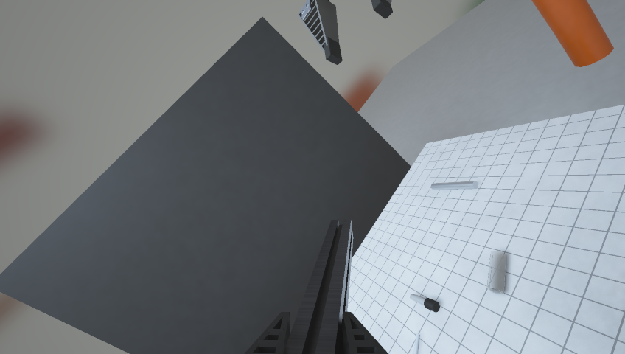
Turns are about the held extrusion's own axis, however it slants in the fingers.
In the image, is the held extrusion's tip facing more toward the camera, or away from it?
Away

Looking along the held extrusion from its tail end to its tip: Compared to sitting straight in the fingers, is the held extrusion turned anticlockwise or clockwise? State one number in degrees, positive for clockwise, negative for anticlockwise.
-7
